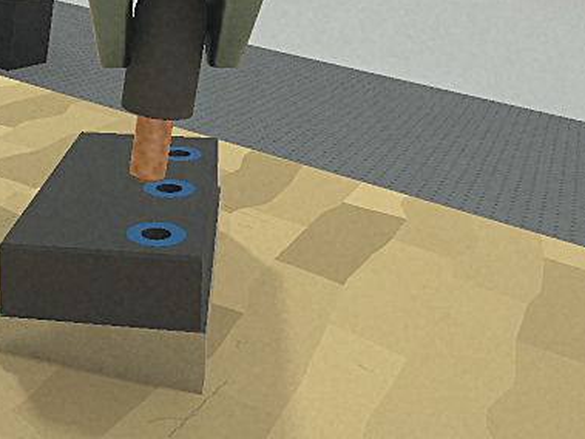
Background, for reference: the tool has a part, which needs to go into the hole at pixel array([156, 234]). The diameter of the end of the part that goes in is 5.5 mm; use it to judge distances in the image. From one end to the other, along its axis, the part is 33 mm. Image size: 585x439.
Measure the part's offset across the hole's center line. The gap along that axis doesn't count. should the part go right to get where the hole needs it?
yes
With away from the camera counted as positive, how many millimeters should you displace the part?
33 mm
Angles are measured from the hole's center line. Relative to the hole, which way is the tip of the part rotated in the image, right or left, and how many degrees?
Left, 8 degrees
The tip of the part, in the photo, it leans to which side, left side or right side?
left
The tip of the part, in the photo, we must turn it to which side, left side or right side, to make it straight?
right
